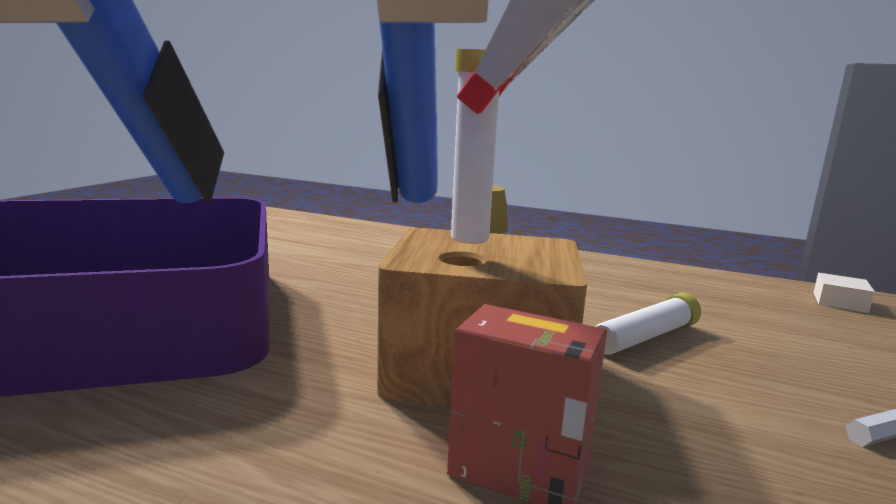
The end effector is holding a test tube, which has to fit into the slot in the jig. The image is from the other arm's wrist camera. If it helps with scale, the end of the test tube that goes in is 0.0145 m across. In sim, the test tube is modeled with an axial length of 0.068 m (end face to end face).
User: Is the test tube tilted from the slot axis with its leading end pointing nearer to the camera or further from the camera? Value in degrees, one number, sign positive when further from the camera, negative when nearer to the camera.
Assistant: 0

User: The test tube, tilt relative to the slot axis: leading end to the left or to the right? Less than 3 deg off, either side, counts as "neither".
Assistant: neither

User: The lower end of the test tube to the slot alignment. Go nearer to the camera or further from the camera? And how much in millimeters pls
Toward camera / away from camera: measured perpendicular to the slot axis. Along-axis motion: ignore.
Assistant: 0.5 mm further

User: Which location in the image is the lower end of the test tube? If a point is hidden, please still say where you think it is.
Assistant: (469, 239)

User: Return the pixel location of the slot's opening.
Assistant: (462, 258)

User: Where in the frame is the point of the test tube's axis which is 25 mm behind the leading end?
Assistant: (473, 173)

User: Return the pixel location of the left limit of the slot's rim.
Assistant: (442, 257)

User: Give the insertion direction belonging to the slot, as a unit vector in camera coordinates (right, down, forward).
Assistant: [-0.04, 0.96, 0.28]

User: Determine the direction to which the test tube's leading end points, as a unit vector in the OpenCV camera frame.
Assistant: [-0.04, 0.96, 0.28]

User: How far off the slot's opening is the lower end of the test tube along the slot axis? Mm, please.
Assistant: 8.0 mm

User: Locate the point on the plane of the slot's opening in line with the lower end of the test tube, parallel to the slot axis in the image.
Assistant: (468, 259)

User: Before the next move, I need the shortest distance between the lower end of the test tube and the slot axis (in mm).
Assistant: 2.4
